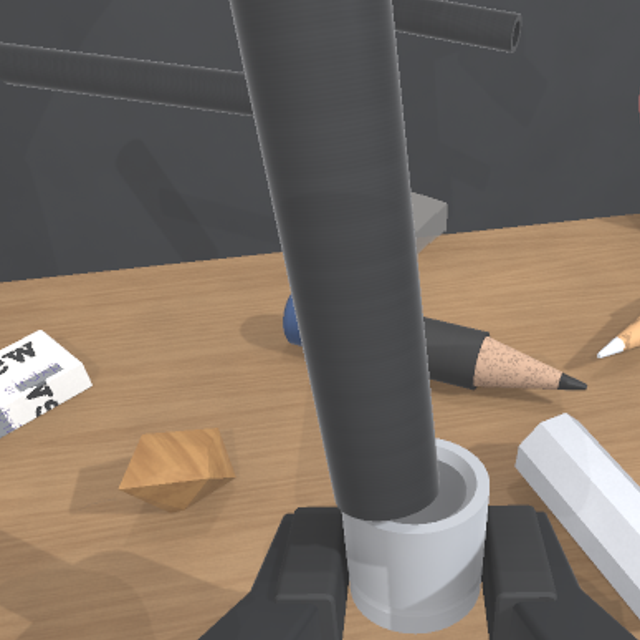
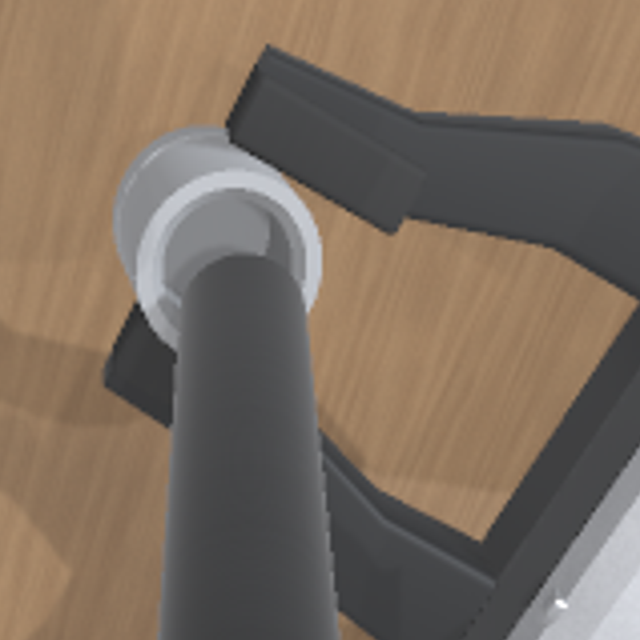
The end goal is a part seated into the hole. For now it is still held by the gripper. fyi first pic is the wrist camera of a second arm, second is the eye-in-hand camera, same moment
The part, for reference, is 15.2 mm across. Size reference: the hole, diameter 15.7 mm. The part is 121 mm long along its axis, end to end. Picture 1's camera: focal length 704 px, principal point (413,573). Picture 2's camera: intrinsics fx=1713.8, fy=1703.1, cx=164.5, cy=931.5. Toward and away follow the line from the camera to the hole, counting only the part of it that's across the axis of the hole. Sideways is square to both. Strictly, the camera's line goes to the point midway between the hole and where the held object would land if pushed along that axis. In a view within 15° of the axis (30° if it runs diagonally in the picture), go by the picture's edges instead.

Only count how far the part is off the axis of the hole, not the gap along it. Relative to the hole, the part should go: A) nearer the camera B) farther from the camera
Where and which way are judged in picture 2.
A
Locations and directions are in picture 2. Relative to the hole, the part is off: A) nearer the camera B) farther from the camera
B
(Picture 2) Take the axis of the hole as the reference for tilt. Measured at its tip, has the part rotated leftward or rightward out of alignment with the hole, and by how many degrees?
Rightward, 9°
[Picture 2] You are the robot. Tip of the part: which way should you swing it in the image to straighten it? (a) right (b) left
b
